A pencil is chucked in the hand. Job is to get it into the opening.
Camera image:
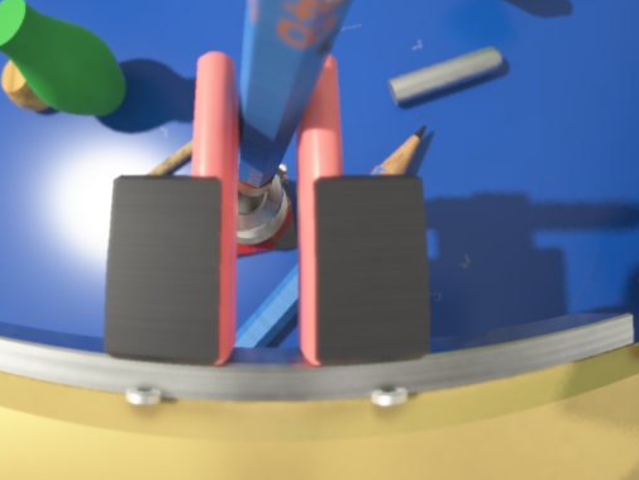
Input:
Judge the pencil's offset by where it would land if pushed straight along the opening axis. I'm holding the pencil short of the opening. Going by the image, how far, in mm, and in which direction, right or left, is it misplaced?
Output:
2 mm, right

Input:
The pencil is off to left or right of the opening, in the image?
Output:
Right

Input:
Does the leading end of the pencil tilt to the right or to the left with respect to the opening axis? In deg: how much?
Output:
Left, 4.9 deg

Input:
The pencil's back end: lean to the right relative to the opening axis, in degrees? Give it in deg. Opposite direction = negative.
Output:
4.9

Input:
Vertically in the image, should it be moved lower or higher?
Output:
Lower

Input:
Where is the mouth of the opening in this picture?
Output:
[244, 193]

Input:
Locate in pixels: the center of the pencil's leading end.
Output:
[252, 177]

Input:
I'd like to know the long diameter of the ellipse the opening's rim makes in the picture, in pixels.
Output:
39 px

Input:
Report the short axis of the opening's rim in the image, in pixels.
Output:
38 px

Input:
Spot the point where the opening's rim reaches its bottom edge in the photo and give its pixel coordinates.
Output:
[244, 212]

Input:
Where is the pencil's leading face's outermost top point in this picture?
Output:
[252, 162]

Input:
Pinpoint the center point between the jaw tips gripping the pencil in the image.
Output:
[267, 79]

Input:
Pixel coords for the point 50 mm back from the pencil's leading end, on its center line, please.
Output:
[268, 112]

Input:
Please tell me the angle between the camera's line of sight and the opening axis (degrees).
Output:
11.1 deg

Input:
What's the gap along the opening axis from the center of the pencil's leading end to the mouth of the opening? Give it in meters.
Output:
Unclear when looking along the axis: roughly 0.000 to 0.012 m. A side view would settle it.

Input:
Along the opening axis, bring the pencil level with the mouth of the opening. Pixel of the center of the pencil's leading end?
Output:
[253, 182]

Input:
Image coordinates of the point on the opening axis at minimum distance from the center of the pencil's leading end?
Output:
[243, 188]
